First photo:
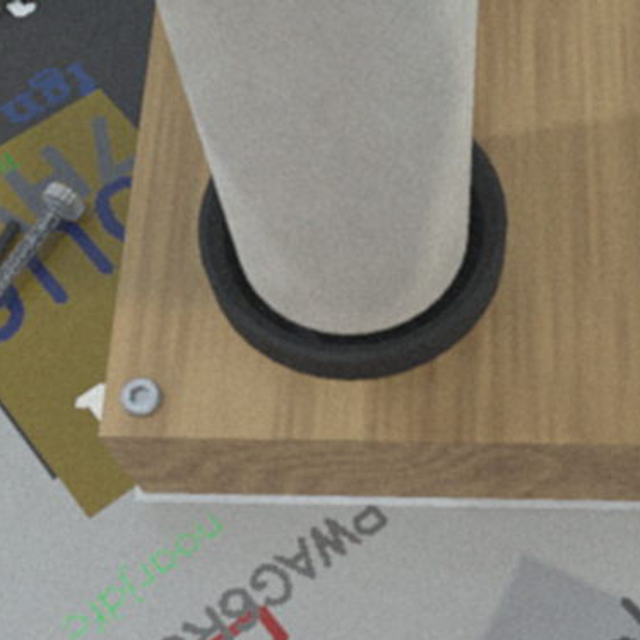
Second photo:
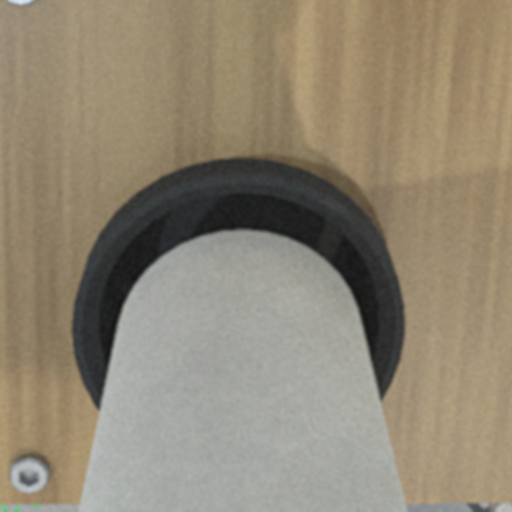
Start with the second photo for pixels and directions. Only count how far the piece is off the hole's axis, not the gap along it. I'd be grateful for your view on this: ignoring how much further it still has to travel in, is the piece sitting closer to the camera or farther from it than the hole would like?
farther
